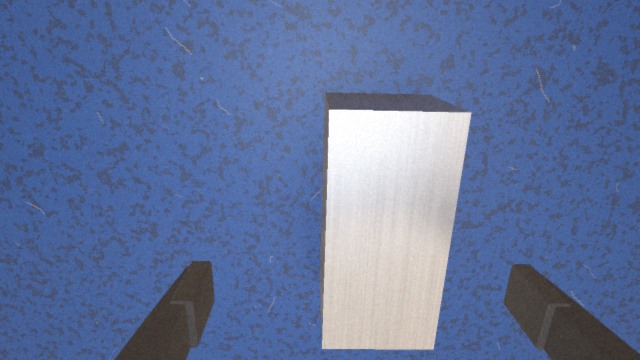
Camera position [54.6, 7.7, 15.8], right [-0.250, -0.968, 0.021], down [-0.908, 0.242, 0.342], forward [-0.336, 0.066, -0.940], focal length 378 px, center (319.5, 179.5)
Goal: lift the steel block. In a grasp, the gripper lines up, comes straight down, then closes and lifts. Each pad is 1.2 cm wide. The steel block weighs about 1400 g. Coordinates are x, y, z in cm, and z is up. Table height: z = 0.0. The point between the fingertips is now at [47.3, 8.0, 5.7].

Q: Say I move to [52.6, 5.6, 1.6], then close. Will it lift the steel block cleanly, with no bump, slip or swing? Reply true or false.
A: false
